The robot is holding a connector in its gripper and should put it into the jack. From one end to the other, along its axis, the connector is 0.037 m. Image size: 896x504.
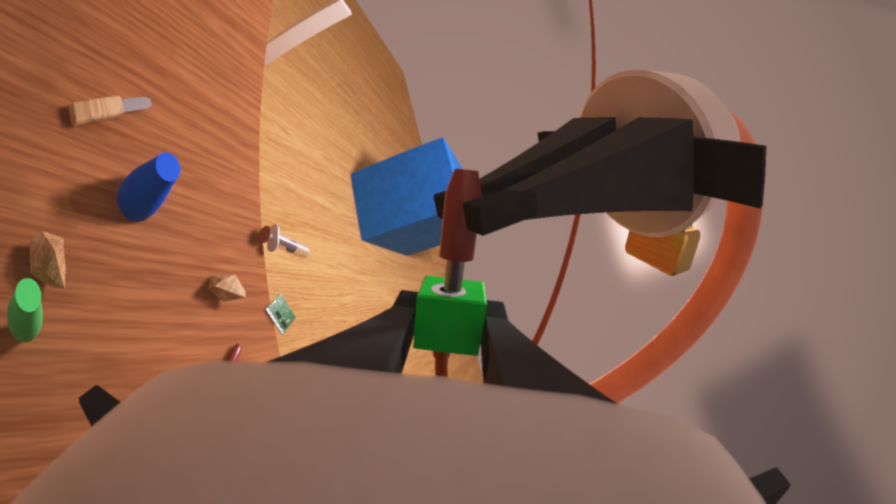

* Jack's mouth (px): [448, 289]
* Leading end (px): [452, 291]
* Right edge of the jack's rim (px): [458, 290]
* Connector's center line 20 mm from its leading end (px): [459, 227]
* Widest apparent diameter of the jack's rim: 19 px
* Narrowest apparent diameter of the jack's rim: 7 px
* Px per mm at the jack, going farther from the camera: 1.1
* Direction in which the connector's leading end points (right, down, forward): [-0.11, 0.97, 0.24]
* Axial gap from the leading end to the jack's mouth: 0.10 cm
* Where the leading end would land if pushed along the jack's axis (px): [452, 294]
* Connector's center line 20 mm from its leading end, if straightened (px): [459, 227]

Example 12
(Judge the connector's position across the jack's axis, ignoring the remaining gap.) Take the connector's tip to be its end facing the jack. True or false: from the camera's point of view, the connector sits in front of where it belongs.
True

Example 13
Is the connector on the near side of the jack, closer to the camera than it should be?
Yes
